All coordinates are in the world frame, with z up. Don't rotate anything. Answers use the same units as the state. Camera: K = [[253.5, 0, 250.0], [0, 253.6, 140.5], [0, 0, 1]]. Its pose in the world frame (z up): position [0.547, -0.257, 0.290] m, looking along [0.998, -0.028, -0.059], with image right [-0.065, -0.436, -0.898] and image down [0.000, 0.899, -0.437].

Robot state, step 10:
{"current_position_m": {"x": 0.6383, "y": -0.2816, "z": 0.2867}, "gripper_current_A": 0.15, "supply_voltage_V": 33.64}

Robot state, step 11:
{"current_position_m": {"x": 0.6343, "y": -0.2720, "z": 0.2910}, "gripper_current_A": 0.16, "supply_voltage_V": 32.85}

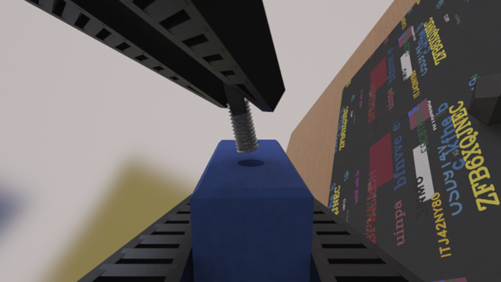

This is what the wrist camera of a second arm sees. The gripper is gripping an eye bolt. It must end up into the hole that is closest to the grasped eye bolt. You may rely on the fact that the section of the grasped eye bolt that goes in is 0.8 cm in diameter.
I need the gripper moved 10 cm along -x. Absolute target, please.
{"x": 0.5343, "y": -0.2720, "z": 0.2910}
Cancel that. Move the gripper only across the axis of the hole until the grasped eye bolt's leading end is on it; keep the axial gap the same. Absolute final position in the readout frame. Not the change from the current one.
{"x": 0.6296, "y": -0.2715, "z": 0.2899}
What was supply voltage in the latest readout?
32.85 V
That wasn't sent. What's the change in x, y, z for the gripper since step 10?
{"x": -0.0040, "y": 0.0096, "z": 0.0043}
